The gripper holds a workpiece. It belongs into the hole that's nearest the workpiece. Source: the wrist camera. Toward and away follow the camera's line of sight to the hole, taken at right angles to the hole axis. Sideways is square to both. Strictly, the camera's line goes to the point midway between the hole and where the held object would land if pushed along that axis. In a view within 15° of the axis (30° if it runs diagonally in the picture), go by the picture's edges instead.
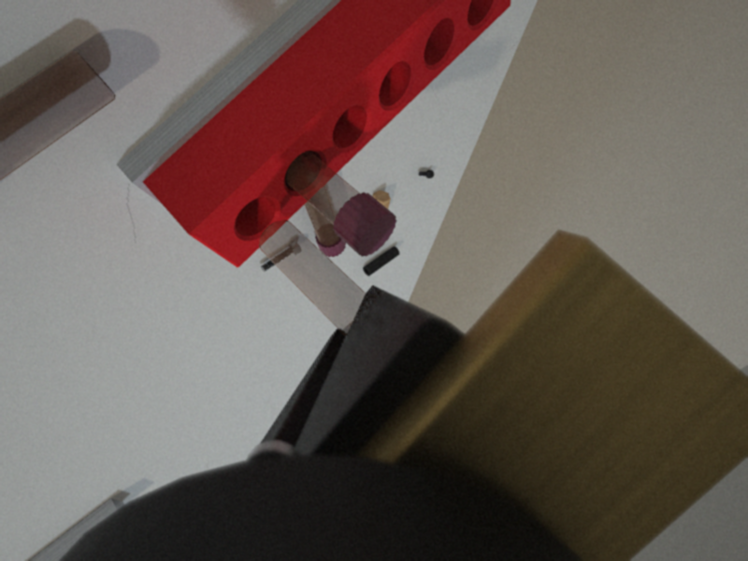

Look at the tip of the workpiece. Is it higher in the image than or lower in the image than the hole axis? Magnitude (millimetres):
0.2 mm higher
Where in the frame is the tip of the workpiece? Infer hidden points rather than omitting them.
(275, 235)
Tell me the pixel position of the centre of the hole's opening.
(258, 219)
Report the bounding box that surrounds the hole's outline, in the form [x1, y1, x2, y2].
[237, 199, 277, 238]
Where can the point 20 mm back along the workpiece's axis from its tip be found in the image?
(305, 265)
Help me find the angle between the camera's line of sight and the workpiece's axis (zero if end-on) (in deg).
55
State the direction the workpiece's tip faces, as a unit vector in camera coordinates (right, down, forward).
[-0.69, -0.63, 0.37]
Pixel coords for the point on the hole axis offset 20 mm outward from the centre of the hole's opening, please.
(286, 247)
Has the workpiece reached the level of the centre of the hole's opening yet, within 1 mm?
no
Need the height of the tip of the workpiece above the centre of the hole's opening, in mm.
12.0
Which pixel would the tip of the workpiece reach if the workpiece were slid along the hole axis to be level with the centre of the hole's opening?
(258, 218)
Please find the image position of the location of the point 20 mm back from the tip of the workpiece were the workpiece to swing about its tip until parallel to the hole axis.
(305, 265)
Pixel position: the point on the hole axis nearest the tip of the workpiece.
(274, 236)
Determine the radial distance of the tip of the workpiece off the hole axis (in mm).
0.3
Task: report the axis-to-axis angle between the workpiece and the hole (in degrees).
0
